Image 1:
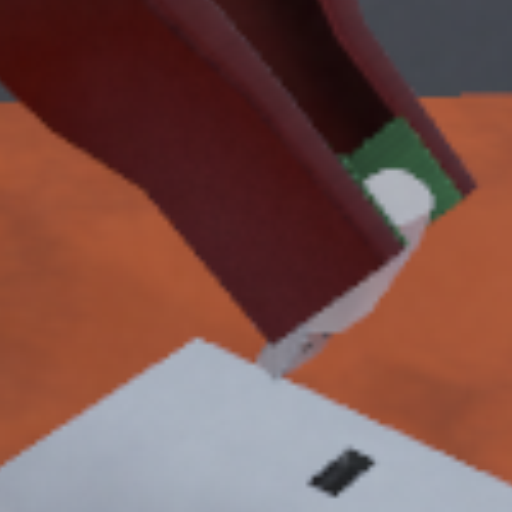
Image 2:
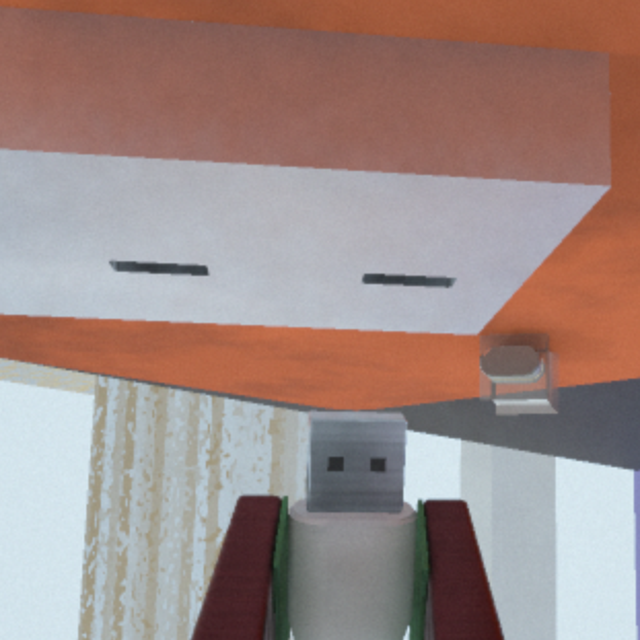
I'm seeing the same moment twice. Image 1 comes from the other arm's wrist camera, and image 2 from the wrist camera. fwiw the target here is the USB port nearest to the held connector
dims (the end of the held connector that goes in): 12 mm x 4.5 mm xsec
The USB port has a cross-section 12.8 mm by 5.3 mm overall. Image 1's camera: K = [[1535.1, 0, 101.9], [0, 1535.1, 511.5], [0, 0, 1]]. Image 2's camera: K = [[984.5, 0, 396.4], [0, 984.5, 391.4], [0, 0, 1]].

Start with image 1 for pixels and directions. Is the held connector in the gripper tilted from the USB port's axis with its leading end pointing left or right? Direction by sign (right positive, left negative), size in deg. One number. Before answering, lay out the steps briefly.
Leading end at (287, 356)
30 mm back along its center line: (389, 206)
If it were straight, that would be at (323, 167)
The difference has a component of 72.6 px right
At about 7.59 px/mm, that's 72.6 / 7.59 = 9.6 mm
Its tail end leans asin(9.6 / 30) = 19° that way, so its leading end points left
Answer: -19

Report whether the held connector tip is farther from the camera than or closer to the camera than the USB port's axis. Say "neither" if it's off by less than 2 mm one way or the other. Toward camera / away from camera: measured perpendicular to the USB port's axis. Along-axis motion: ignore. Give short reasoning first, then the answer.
Image 1: leading end at (287, 356), USB port at (342, 471)
Image 2: leading end at (357, 415), USB port at (408, 280)
Let g be the gap along the axis, d the offset away from image 1's camera, and s the offset to the right in image 1
s ≈ -11.4 mm
In image 1 it looks 14.7 mm out along the axis: 0.82 g + 0.58 d + 0.02 s = 14.7
In image 2 it looks -6.1 mm across the axis (right is positive): 0.95 d + 0.32 s = -6.1
Solving: g = 20.0 mm, d = -2.6 mm
Answer: Closer

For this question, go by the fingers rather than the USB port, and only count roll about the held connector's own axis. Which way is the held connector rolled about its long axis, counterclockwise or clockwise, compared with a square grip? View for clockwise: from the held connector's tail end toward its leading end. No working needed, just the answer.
Clockwise

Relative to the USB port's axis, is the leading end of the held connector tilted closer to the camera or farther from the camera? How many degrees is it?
Farther, 8°
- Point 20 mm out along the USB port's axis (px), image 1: (366, 363)
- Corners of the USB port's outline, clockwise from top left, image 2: (363, 273), (457, 277), (451, 287), (360, 283)
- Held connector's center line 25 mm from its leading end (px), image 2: (349, 604)
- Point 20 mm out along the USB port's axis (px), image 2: (406, 425)
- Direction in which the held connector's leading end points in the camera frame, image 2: [0.05, -0.98, -0.19]
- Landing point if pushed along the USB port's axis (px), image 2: (361, 258)
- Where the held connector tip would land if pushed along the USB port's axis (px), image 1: (267, 467)
